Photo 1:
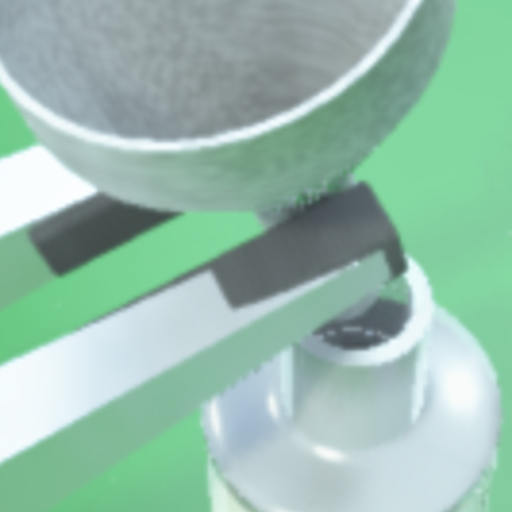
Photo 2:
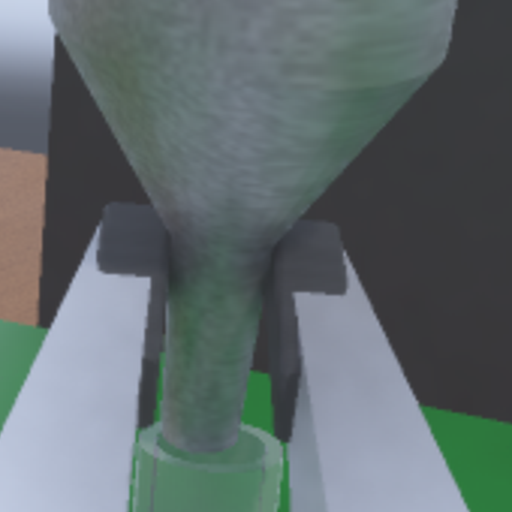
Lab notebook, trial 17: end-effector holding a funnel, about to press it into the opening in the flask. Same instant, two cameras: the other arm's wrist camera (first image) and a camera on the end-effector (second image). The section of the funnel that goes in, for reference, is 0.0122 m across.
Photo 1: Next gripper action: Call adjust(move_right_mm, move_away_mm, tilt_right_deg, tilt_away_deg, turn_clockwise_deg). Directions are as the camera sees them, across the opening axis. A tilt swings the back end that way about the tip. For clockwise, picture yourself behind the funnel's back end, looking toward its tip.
adjust(1.8, -1.0, 12, 7, 0)
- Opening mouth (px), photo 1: (355, 301)
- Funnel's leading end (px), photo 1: (341, 284)
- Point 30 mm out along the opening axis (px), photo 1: (361, 140)
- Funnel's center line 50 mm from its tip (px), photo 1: (237, 33)
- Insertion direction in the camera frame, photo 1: [-0.02, 0.54, 0.84]
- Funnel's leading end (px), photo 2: (199, 430)
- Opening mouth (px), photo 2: (210, 443)
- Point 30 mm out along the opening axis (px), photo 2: (232, 211)
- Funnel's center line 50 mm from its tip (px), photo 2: (243, 47)
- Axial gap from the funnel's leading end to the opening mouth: 2 mm
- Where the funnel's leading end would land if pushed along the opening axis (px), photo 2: (197, 445)
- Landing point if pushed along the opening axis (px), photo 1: (340, 294)
